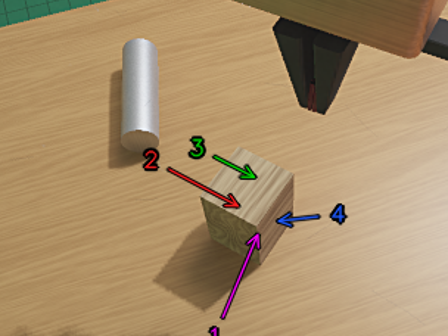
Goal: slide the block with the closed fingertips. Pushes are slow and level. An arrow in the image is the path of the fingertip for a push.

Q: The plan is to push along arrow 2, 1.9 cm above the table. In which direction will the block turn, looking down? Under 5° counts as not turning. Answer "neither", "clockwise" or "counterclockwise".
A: neither
